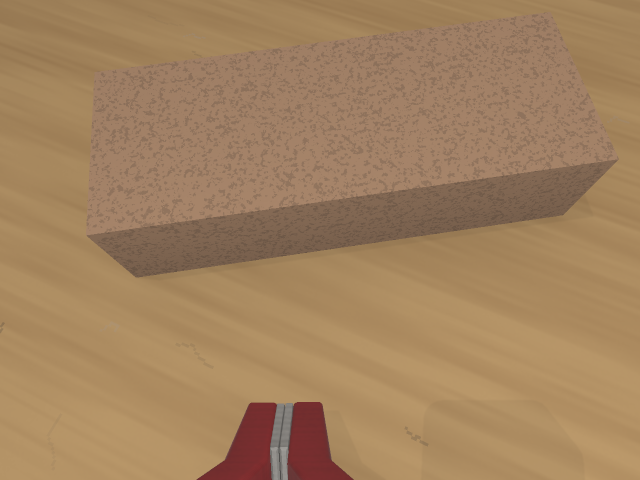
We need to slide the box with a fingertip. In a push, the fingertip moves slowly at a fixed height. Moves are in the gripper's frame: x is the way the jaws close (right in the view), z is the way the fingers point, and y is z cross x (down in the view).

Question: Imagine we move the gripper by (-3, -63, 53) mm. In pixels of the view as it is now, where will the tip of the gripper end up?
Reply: (283, 135)

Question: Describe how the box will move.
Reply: It slides, and turns clockwise by about 30° (seen from above).

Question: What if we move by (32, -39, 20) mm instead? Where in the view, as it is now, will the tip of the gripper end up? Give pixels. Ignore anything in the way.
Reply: (416, 242)
